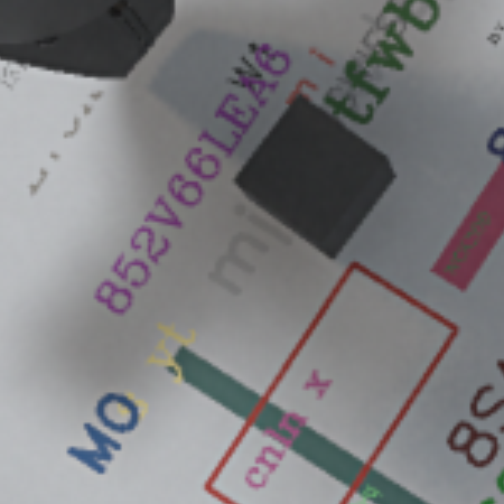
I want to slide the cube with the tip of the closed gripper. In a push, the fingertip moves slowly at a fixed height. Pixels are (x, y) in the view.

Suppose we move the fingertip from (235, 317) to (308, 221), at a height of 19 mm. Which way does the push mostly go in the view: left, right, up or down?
up

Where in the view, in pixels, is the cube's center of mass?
(316, 178)

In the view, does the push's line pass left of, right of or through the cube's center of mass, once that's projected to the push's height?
Right of it

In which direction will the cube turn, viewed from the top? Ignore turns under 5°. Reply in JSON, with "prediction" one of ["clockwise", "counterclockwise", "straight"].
{"prediction": "counterclockwise"}
